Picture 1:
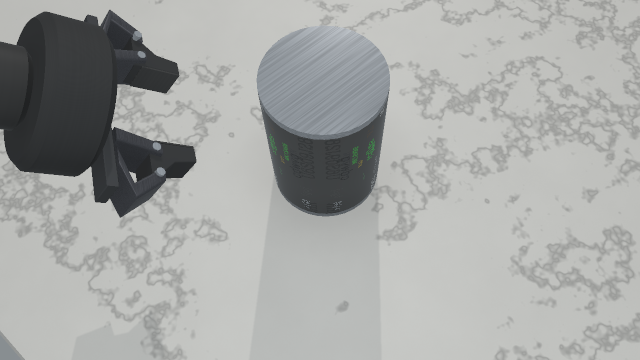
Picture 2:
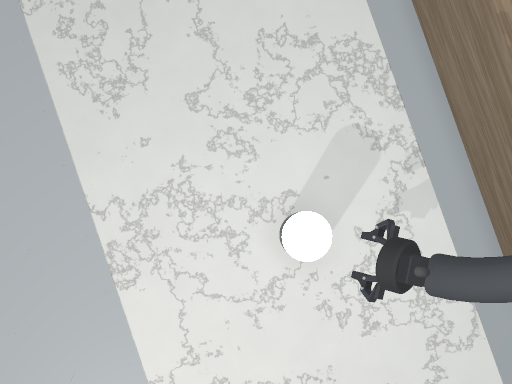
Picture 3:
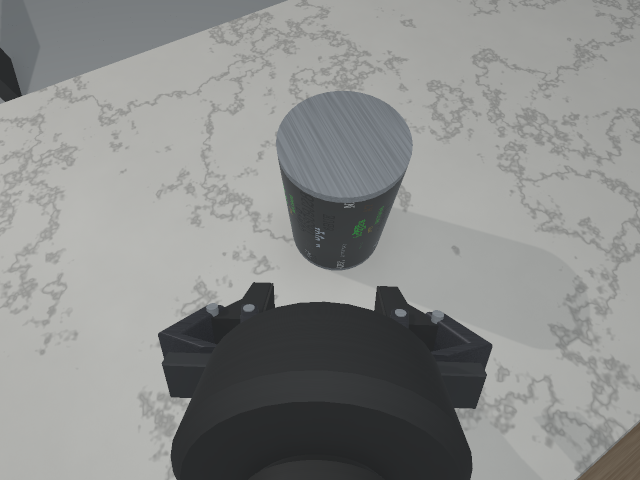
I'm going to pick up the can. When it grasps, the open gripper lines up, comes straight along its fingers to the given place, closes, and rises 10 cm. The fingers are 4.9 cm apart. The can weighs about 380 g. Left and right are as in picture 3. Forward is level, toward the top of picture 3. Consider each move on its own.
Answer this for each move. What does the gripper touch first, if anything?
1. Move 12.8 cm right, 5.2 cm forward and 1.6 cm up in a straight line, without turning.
Nothing
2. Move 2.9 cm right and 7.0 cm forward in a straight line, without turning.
The can
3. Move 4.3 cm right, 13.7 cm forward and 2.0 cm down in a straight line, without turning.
The can
